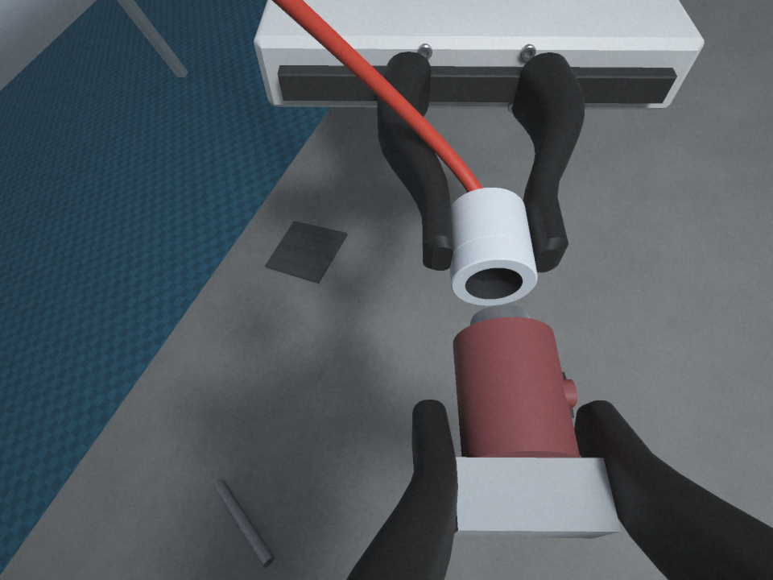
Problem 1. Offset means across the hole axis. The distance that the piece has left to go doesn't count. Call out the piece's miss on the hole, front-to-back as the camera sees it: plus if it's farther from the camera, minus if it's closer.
-2 mm
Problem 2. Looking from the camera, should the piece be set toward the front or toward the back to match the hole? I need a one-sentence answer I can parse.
It should be set toward the back.
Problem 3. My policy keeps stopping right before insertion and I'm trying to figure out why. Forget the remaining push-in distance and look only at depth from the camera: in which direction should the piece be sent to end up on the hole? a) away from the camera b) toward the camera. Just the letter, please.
a
